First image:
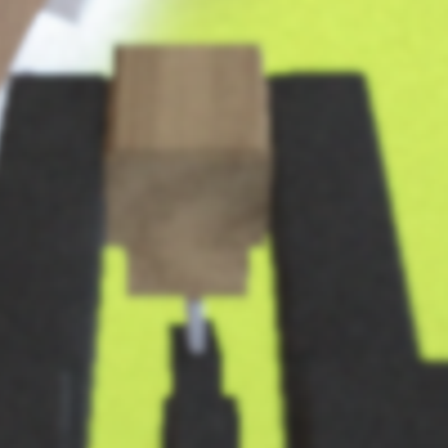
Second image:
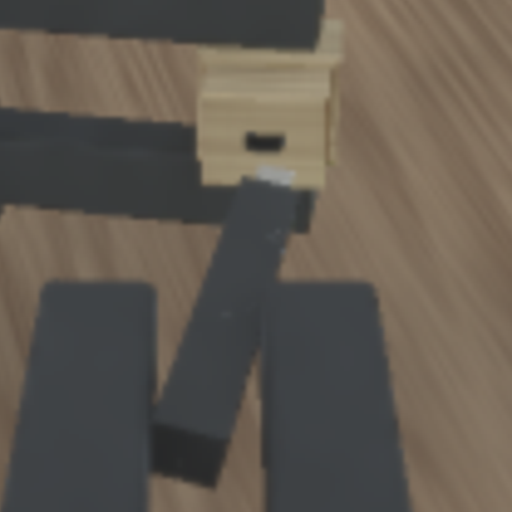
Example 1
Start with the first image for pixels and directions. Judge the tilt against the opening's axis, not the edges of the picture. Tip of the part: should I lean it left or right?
Right.
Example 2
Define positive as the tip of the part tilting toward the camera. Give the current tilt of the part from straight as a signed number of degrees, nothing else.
-6
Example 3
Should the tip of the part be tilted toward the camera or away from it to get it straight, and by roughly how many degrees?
Toward the camera, 6°
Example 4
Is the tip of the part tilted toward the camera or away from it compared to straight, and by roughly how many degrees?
Away from the camera, 6°
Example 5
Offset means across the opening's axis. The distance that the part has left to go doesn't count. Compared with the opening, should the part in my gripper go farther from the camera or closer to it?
It should go closer to the camera.
